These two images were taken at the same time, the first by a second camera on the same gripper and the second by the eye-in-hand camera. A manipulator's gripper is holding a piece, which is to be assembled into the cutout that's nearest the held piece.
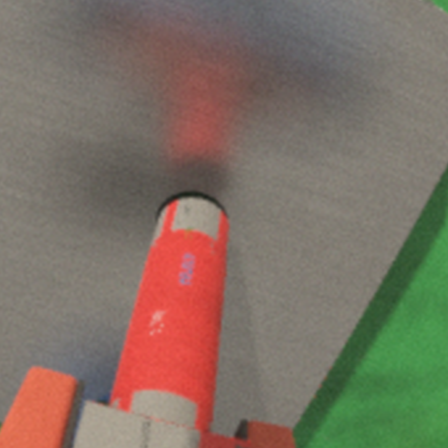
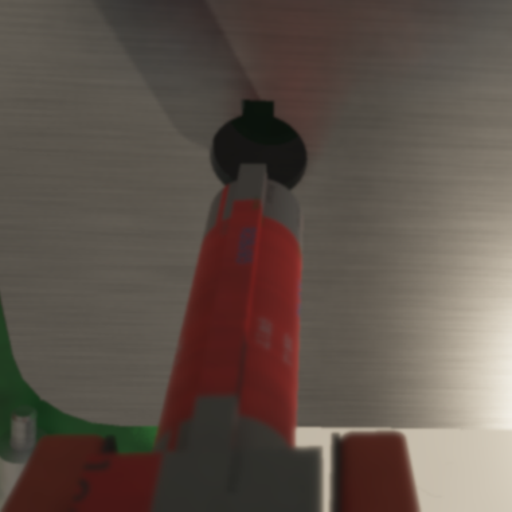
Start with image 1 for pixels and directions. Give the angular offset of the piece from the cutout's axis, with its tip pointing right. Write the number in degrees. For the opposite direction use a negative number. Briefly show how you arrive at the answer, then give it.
Tip at [193, 228]
30 mm back along its center line: [174, 335]
If it were straight, that would be at [181, 332]
The difference has a component of 7.0 px left
At about 6.64 px/mm, that's 7.0 / 6.64 = 1.1 mm
Its rear end leans asin(1.1 / 30) = 2° that way, so its tip points right
Answer: 2

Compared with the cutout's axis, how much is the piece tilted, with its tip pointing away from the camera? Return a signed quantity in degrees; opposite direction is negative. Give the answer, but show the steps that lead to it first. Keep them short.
If it were straight, the piece would be seen about 32° from end-on
It's seen about 33° from end-on
Its rear end leans 33 - 32 = 1° away from the camera, so its tip points towards the camera
Answer: -1

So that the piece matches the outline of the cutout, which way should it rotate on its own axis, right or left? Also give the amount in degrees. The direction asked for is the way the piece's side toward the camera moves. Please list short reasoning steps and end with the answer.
Across its tip, its midline runs from [161, 219] to [225, 238]
Matched to the cutout, that would run from [161, 218] to [225, 239]
So it's rolled about 2° left
Answer: right, 2°

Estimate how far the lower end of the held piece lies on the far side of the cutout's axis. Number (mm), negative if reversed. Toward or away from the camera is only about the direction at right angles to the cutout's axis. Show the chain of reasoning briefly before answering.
Image 1: tip at [193, 228], cutout at [191, 223]
Image 2: tip at [256, 217], cutout at [258, 157]
Let g be the gap along the axis, d the offset away from image 1's camera, and s the offset to the right in image 1
s ≈ 0.5 mm
In image 1 it looks 0.9 mm out along the axis: 0.52 g + 0.86 d = 0.9
In image 2 it looks 8.7 mm out along the axis: 0.48 g - 0.81 d + 0.34 s = 8.7
Solving: g = 9.7 mm, d = -4.8 mm
Answer: -4.8
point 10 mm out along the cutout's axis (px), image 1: [188, 250]
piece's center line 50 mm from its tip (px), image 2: [221, 482]
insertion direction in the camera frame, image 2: [-0.05, -0.50, 0.86]
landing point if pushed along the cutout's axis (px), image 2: [262, 184]
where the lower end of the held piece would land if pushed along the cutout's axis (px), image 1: [197, 203]

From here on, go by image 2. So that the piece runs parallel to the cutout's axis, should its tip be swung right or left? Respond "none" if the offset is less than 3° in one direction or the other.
none

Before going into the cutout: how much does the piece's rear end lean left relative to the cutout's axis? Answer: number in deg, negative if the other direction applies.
-1
